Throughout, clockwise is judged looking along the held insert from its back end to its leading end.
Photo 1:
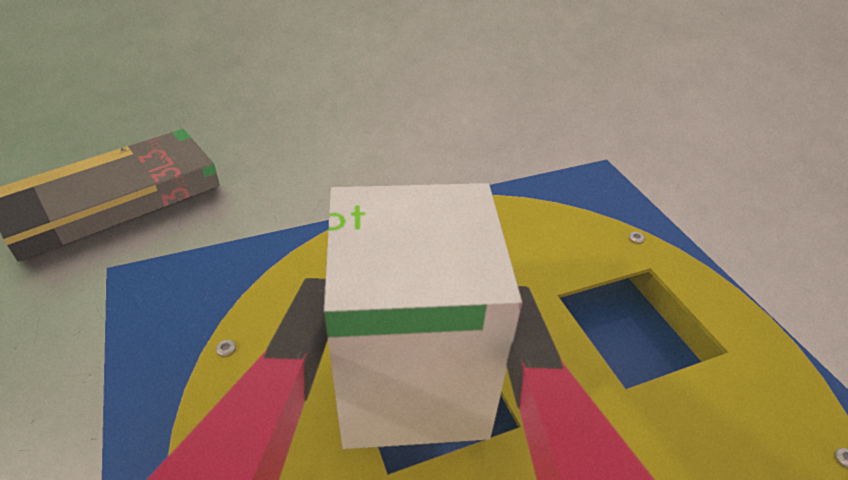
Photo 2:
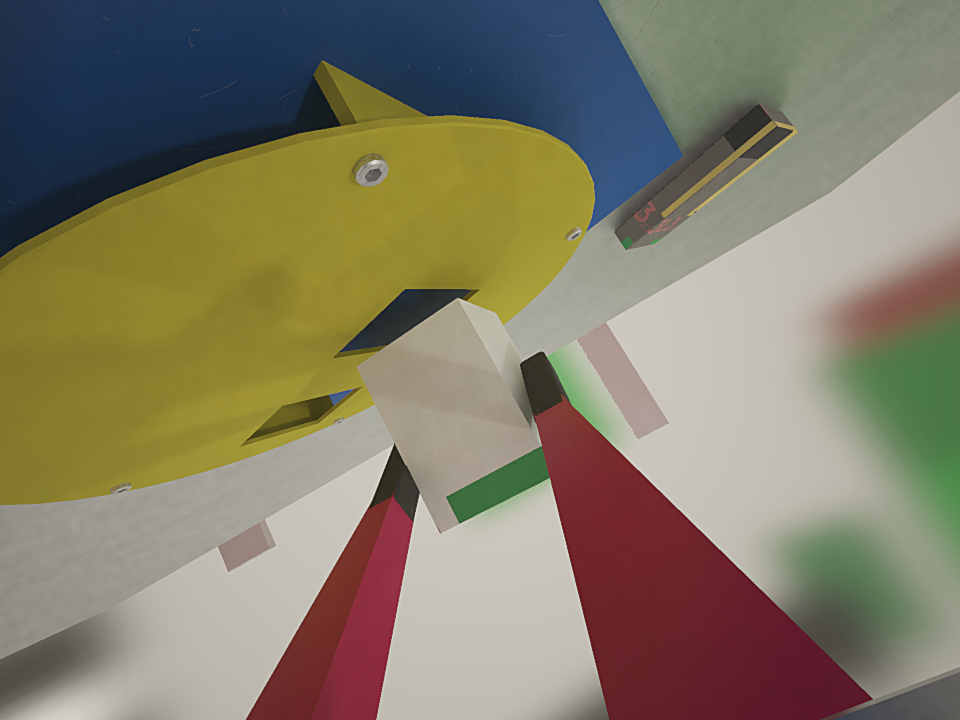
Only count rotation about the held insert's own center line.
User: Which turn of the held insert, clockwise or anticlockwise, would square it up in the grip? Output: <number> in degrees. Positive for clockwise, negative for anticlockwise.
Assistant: 6
